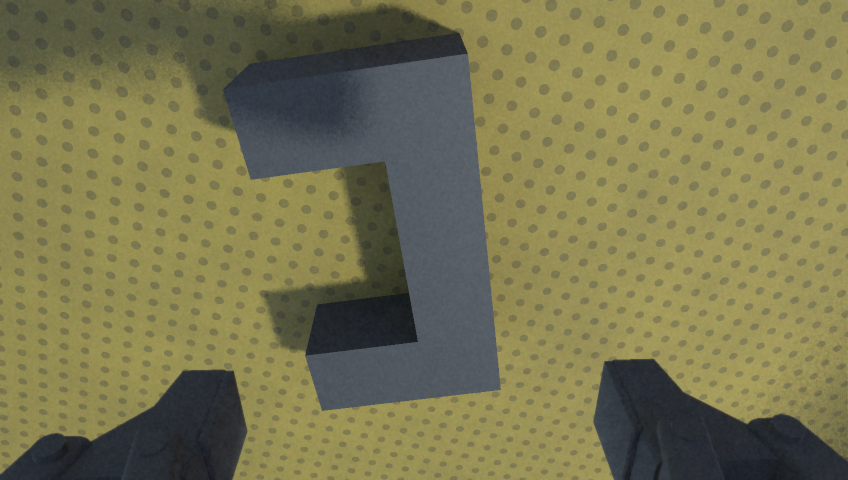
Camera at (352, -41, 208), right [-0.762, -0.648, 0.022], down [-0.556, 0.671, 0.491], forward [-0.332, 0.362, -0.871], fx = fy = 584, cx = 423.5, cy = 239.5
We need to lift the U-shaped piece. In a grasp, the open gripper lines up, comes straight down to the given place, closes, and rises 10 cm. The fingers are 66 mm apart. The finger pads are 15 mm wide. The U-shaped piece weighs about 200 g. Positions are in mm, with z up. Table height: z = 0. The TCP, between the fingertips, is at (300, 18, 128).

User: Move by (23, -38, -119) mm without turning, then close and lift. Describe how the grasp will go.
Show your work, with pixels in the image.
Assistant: Open fingertips: (334, 34) and (537, 30)
Their height above the table: 9 mm
Way in: a finger hits the U-shaped piece at (326, 75).
Answer: A finger hits the U-shaped piece on the way in.
